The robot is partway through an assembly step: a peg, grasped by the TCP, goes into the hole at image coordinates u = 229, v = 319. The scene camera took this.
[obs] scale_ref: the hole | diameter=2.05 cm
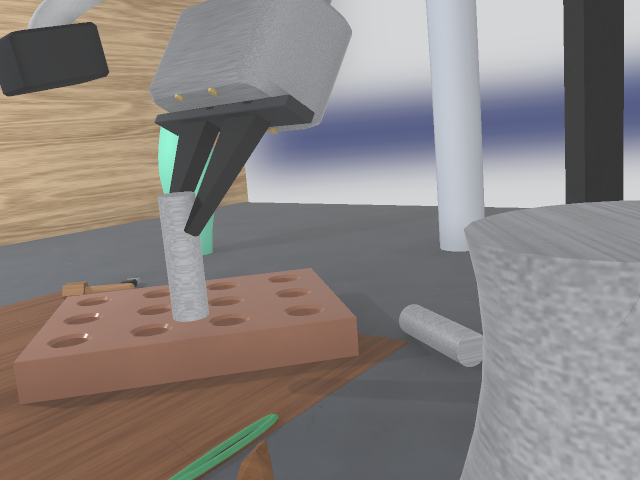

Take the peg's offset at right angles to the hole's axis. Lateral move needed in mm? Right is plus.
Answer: 20.7 mm
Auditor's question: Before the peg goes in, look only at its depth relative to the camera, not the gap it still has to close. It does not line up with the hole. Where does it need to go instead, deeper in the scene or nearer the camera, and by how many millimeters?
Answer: Deeper in the scene, 33.6 mm
